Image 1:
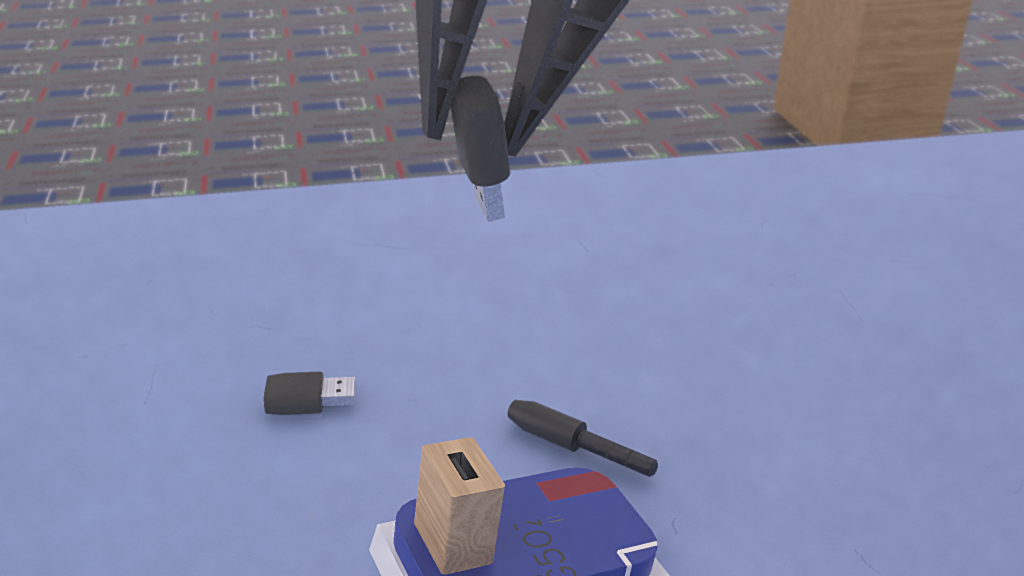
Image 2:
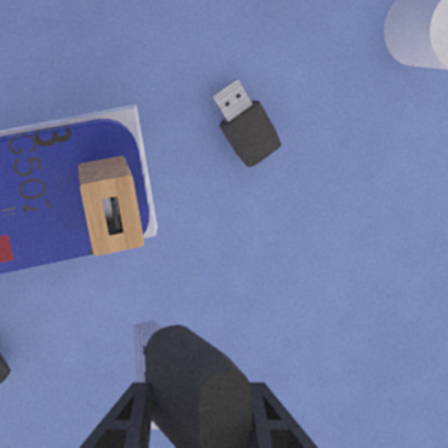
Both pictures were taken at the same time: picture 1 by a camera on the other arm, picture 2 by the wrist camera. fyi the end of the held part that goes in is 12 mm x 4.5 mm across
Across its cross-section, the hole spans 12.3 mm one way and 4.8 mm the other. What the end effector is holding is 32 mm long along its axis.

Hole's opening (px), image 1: [462, 465]
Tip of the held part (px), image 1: [490, 207]
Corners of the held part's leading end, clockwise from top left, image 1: [475, 197], [492, 193], [505, 218], [488, 222]
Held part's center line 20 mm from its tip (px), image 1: [480, 138]
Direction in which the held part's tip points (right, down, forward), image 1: [0.10, 0.77, 0.63]
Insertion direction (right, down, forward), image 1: [-0.13, 0.88, 0.46]
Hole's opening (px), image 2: [112, 216]
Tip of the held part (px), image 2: [145, 351]
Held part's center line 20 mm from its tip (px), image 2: [190, 392]
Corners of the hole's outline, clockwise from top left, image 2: [101, 198], [117, 195], [124, 232], [108, 236]
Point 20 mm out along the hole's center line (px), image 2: [118, 237]
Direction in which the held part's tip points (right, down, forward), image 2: [-0.45, -0.07, 0.89]
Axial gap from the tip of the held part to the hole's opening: 78.3 mm
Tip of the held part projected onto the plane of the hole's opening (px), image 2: [115, 224]
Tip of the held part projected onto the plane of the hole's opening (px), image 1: [458, 459]

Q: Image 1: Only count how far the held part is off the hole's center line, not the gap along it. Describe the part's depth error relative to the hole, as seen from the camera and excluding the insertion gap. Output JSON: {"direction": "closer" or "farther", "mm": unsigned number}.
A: {"direction": "farther", "mm": 2.6}

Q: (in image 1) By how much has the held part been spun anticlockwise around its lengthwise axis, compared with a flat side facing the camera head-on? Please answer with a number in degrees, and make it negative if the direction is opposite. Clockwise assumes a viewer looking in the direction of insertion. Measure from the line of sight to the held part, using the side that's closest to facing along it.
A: +12

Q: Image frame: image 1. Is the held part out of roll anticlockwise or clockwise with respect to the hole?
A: Clockwise

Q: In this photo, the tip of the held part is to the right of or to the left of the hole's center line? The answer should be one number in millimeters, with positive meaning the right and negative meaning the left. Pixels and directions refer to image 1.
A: -1.5

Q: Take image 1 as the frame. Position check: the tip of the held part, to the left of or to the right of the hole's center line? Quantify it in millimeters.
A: 1.5 mm left

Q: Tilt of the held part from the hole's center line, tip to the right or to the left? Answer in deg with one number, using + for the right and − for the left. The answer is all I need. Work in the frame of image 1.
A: +13

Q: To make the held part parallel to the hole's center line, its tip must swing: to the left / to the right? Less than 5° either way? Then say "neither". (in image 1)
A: Left

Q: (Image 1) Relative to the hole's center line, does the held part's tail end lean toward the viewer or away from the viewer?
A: Toward

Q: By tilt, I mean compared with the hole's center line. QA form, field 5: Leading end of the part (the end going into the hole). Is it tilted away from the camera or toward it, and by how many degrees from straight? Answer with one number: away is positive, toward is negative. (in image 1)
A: 12°

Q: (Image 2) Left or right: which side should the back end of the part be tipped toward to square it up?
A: Left

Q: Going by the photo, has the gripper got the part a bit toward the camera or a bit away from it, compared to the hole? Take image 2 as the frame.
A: A bit away from the camera, 3.0 mm.

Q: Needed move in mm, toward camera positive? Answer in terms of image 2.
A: 3.0 mm
